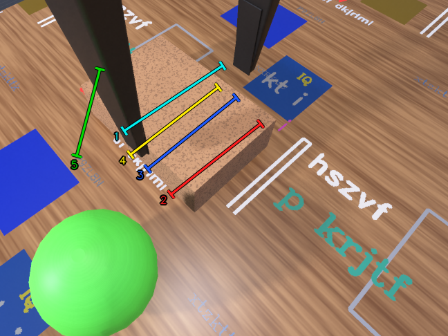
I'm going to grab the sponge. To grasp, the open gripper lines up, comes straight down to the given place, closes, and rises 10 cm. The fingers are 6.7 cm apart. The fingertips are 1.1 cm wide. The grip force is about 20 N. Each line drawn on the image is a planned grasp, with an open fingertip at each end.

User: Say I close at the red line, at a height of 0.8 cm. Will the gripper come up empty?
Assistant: No.
